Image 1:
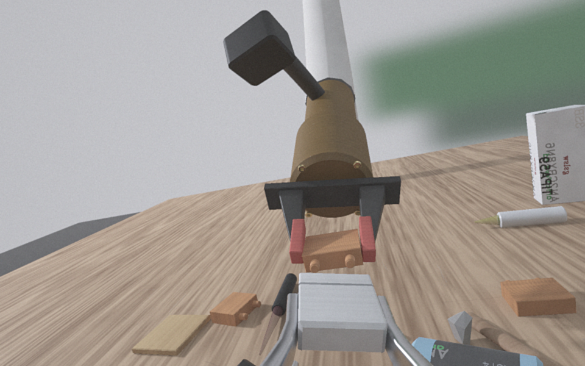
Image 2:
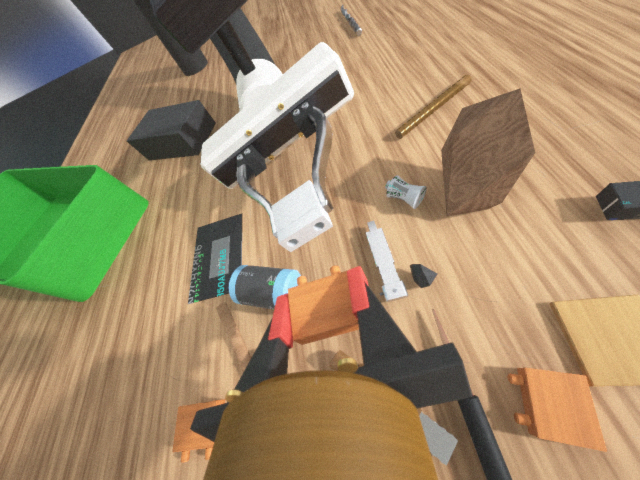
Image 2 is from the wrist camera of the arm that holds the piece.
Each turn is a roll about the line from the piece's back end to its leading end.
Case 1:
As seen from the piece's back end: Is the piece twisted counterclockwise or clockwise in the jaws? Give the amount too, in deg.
clockwise, 7°

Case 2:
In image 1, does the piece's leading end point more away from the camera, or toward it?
toward
